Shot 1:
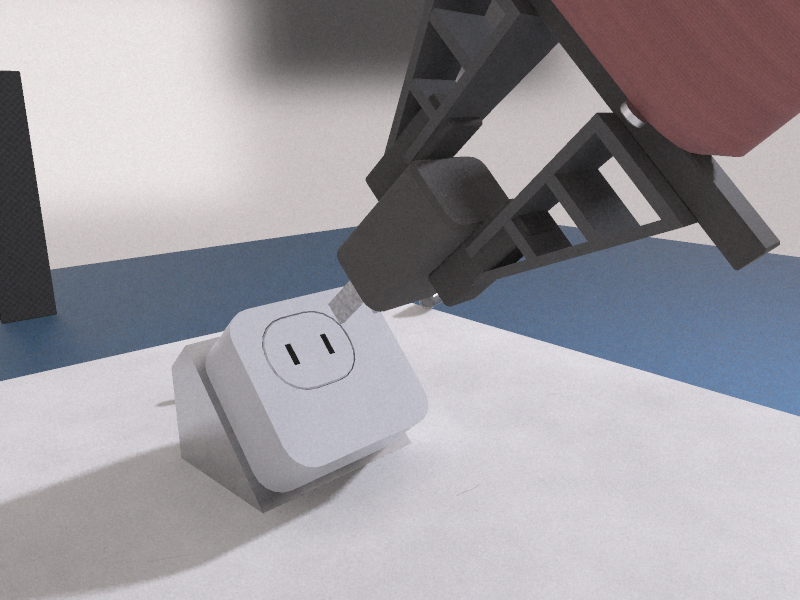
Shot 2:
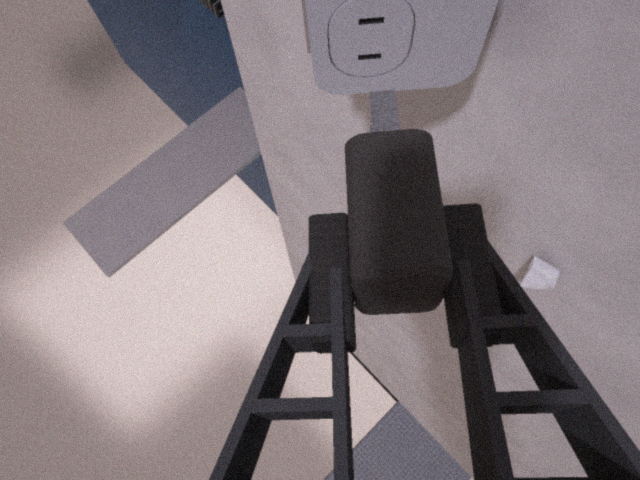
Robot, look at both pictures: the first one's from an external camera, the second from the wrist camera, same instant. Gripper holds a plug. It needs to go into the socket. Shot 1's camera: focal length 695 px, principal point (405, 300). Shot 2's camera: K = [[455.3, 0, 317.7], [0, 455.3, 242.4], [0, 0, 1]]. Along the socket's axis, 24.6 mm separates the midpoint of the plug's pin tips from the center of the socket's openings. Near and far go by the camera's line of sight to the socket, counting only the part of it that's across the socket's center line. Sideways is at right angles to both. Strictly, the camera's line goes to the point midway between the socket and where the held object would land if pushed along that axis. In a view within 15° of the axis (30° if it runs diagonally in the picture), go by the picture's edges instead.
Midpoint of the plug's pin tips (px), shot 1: (352, 309)
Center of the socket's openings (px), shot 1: (310, 348)
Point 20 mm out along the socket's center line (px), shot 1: (341, 315)
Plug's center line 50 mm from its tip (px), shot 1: (465, 191)
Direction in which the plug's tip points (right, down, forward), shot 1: [-0.55, 0.53, 0.64]
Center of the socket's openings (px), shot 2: (370, 39)
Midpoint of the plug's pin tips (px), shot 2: (381, 109)
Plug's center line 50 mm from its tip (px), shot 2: (399, 293)
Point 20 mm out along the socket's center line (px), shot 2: (376, 97)
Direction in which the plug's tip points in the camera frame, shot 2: [-0.01, -0.90, 0.43]
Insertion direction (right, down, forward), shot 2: [-0.03, -0.92, 0.38]
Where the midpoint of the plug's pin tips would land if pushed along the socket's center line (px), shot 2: (374, 37)
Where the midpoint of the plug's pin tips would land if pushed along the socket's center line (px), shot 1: (313, 351)
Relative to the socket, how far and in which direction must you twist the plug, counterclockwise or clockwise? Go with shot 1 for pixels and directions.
Twist it 2.5° clockwise.
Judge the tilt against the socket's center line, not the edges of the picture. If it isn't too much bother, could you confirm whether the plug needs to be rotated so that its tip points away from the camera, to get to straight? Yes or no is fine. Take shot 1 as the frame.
Yes
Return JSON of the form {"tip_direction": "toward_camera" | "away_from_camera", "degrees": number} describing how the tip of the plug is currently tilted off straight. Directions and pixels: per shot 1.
{"tip_direction": "toward_camera", "degrees": 3.4}
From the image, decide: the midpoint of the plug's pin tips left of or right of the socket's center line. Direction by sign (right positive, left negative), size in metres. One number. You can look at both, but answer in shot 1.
0.0011
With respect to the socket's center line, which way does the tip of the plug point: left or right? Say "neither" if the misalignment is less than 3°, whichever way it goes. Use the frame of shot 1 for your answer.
neither
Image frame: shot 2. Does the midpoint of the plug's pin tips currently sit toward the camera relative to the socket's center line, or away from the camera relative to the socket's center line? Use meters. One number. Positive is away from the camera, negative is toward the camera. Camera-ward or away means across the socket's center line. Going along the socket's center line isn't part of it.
-0.0005
